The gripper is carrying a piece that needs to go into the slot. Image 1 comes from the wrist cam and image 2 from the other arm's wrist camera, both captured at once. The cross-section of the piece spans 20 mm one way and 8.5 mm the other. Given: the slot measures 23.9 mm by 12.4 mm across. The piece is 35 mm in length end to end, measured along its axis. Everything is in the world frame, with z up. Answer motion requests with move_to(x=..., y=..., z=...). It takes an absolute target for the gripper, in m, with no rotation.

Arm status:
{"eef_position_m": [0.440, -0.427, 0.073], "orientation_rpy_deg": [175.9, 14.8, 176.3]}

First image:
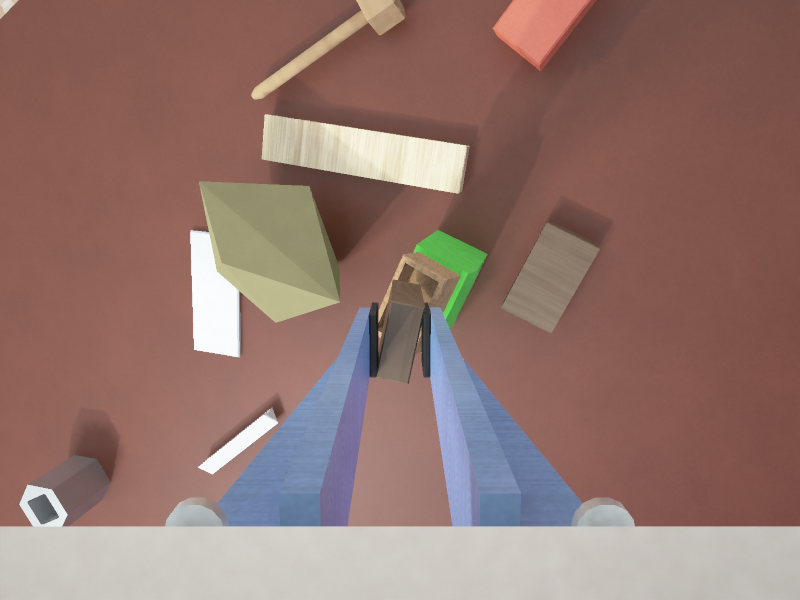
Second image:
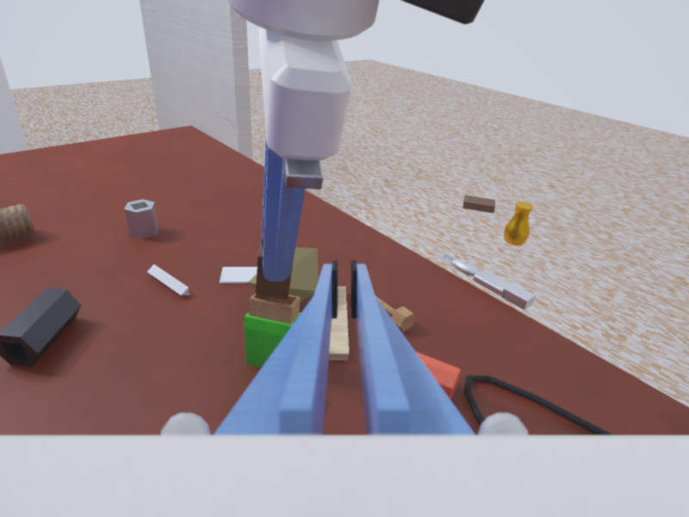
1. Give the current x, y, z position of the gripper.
[0.440, -0.427, 0.073]

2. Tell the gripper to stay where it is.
move_to(x=0.440, y=-0.427, z=0.073)
